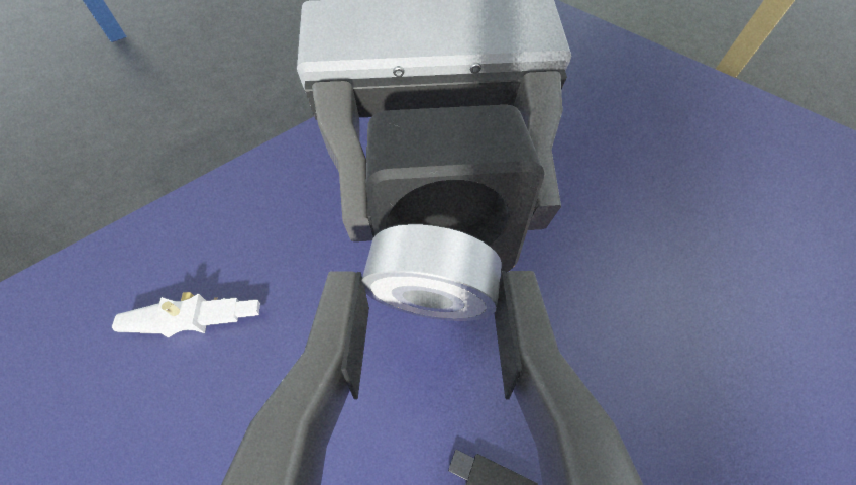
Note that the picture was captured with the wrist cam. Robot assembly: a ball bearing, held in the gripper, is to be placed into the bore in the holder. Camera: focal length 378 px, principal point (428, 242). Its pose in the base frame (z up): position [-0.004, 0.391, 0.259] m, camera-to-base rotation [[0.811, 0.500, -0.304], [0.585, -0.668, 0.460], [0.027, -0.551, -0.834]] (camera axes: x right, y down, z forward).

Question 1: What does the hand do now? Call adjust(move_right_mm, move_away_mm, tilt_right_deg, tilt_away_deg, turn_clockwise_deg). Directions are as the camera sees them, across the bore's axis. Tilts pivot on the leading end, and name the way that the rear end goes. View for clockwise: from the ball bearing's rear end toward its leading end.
adjust(5.9, 2.1, 16, -10, 0)
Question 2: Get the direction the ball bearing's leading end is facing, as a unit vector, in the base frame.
[-0.43, 0.89, 0.12]
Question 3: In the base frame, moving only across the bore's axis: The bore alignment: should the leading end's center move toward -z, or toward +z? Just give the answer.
-z
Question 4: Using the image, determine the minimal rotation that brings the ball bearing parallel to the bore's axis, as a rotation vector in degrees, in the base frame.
[-10, -7, 15]
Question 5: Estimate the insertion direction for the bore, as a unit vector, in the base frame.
[-0.64, 0.76, -0.09]
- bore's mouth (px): (447, 226)
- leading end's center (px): (435, 258)
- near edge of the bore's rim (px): (442, 181)
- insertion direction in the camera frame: [-0.08, -0.78, 0.62]
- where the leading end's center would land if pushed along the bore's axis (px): (431, 224)
